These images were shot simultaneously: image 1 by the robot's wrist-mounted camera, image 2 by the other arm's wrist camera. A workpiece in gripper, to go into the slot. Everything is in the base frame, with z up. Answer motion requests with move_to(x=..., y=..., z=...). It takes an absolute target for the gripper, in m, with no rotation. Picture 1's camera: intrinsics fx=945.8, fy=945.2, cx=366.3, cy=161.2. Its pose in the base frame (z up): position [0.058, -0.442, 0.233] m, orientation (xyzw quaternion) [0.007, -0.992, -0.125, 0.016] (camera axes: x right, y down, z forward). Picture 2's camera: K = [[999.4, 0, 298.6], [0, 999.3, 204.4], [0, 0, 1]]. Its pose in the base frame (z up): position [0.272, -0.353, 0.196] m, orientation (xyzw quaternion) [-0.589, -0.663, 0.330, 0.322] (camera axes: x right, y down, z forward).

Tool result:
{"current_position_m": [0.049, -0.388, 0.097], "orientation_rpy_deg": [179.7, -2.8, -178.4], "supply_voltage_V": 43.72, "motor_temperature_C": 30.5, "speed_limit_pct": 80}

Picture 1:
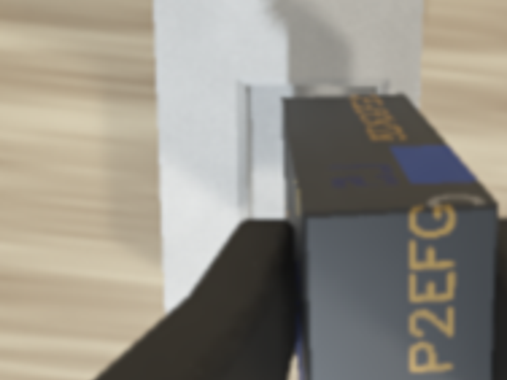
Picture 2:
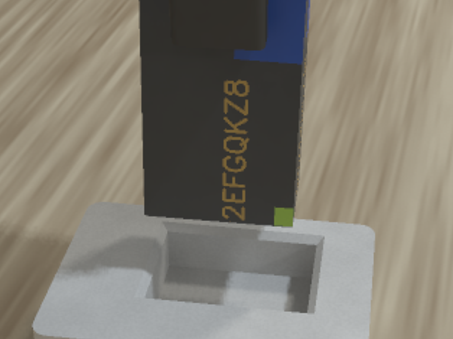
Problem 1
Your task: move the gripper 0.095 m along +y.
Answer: move_to(x=0.049, y=-0.293, z=0.097)
